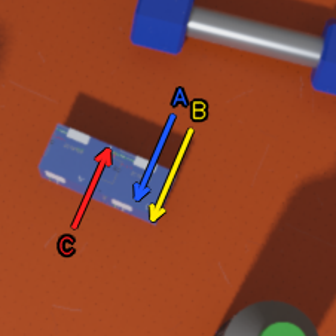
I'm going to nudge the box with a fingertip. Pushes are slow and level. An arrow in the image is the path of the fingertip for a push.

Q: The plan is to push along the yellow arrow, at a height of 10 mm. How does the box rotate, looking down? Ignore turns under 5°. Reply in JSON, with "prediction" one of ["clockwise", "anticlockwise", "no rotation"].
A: {"prediction": "clockwise"}
